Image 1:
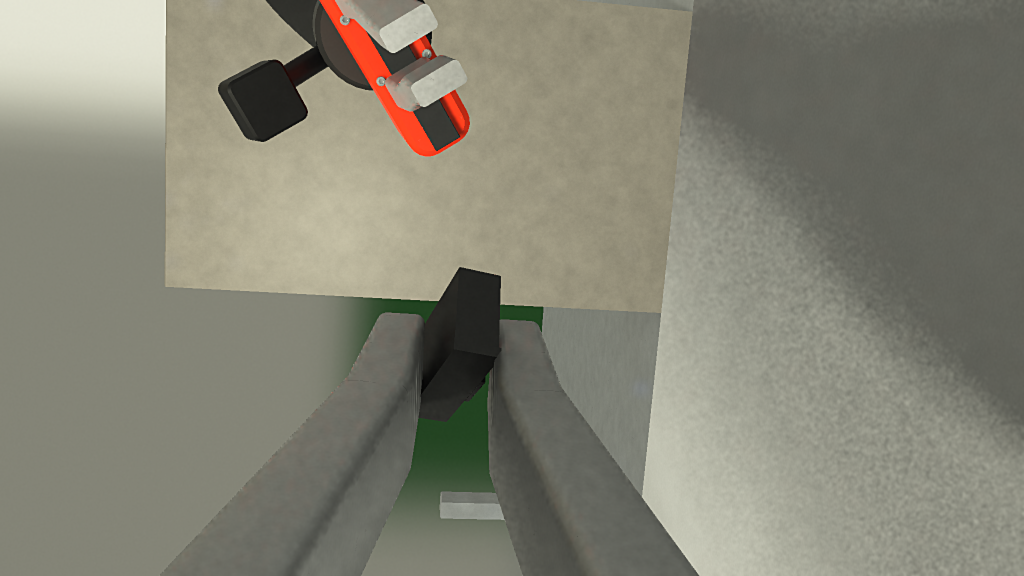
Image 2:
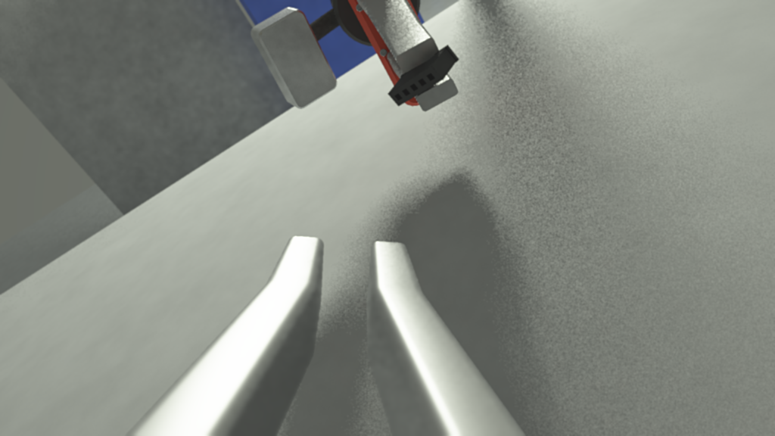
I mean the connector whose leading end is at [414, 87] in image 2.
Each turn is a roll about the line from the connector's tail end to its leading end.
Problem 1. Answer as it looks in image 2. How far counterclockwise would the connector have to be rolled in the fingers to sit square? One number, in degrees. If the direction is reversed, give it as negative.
-16
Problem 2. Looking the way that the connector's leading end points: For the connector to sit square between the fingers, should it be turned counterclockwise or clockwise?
Counterclockwise
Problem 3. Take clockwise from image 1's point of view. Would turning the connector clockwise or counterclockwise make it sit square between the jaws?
Counterclockwise
